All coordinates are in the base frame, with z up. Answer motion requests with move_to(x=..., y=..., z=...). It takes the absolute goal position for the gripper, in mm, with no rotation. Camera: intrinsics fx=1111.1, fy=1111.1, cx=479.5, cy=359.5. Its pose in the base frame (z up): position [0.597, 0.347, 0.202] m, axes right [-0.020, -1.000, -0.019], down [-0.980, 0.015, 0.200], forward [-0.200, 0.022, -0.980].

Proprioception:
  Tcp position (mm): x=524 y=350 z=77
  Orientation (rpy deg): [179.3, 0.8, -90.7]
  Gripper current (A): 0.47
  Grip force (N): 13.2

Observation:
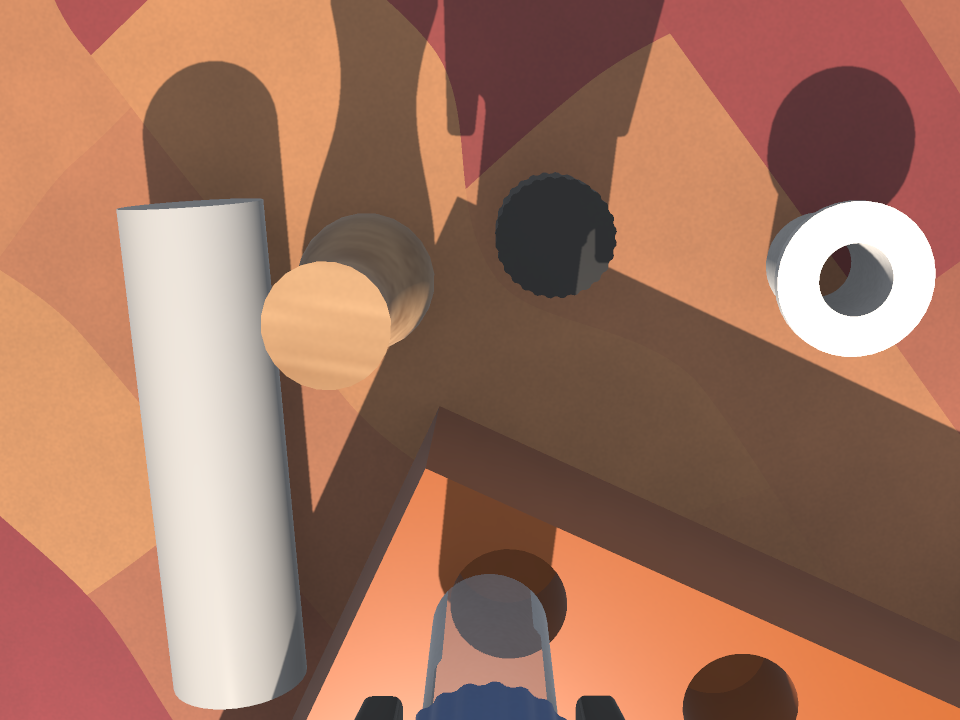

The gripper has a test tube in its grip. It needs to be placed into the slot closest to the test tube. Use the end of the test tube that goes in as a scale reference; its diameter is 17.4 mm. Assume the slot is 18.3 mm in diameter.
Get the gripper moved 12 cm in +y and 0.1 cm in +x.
move_to(x=525, y=470, z=77)
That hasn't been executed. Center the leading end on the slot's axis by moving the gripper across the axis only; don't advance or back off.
move_to(x=525, y=347, z=77)
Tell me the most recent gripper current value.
0.47 A
